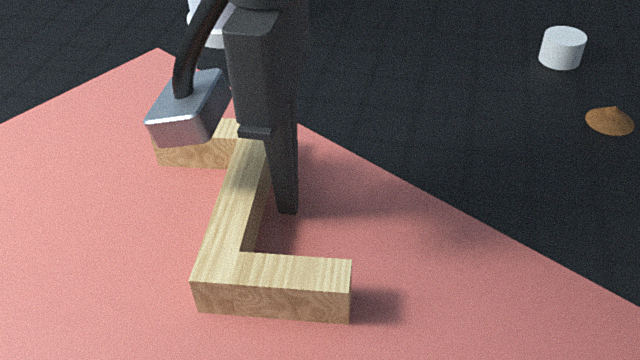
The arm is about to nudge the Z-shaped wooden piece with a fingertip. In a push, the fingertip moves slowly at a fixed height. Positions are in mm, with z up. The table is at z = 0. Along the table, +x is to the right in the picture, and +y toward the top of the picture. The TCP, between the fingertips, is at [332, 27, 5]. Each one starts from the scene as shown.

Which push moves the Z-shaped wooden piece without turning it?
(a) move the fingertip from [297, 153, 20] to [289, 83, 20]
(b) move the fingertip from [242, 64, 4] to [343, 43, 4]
(a)

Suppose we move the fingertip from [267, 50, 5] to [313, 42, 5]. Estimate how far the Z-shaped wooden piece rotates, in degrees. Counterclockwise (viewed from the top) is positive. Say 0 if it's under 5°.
-14

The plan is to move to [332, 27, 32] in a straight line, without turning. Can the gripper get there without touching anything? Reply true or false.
true

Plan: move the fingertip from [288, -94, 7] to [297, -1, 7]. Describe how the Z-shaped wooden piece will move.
It slides along with almost no turn.

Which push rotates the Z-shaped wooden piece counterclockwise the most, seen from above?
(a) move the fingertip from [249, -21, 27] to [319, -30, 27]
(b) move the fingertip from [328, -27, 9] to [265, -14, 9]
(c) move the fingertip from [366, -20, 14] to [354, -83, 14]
(a)

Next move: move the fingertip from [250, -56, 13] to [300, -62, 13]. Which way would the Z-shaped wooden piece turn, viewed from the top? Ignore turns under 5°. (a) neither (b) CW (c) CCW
c

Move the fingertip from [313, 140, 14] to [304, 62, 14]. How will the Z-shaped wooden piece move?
It slides along with almost no turn.

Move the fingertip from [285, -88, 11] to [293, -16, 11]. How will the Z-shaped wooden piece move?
It slides along with almost no turn.

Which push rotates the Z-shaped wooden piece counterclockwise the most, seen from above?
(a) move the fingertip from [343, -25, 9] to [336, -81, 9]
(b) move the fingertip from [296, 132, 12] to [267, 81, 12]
(b)

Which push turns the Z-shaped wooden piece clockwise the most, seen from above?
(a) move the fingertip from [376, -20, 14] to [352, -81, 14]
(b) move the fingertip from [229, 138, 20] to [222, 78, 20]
(a)
